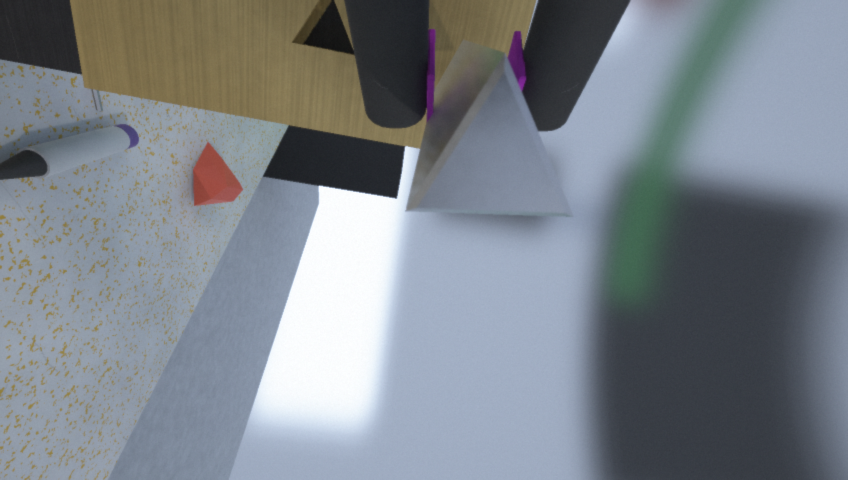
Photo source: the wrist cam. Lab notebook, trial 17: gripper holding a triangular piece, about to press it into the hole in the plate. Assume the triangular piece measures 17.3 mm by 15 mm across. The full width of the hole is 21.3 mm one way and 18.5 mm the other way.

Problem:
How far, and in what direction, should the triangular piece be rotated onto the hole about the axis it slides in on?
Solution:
10 degrees clockwise
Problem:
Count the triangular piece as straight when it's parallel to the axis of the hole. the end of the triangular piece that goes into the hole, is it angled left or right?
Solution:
right
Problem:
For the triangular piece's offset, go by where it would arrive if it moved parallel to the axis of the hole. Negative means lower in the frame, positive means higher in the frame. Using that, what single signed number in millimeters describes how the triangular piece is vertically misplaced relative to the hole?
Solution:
-13.5 mm
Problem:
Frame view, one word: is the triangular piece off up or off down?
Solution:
down
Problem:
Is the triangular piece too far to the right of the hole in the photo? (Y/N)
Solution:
Y
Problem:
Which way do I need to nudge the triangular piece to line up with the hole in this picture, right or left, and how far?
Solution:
Left, 44.1 mm
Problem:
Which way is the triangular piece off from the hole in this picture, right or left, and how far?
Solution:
Right, 44.1 mm
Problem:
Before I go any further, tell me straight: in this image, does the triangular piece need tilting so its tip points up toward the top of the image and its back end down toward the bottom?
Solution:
No
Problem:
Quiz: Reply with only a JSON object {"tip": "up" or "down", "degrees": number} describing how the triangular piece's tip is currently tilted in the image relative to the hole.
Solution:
{"tip": "up", "degrees": 3}
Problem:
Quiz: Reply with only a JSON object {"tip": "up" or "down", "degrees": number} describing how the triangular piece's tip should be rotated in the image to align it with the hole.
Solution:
{"tip": "down", "degrees": 3}
